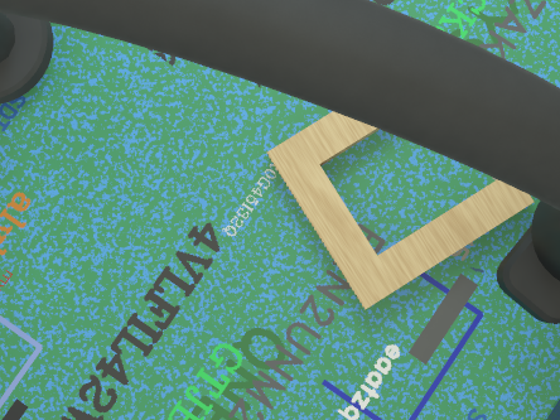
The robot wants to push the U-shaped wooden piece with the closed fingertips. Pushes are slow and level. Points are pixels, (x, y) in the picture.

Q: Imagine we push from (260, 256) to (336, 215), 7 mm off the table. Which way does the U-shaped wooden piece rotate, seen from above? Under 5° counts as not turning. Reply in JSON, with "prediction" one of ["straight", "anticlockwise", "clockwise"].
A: {"prediction": "straight"}
